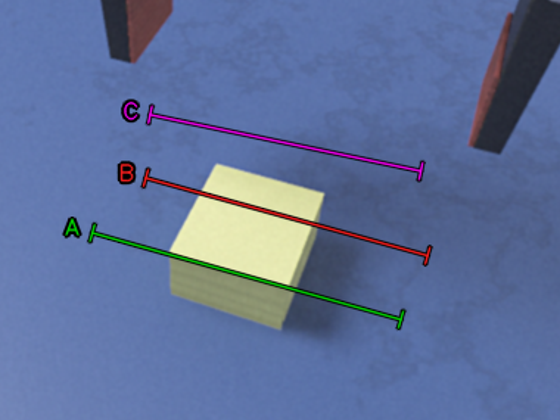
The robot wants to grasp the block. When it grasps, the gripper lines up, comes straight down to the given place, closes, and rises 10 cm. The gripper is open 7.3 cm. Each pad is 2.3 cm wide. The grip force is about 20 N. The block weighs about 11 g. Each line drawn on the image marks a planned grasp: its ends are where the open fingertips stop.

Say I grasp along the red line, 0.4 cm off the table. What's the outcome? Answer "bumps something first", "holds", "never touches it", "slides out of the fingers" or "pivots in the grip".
holds
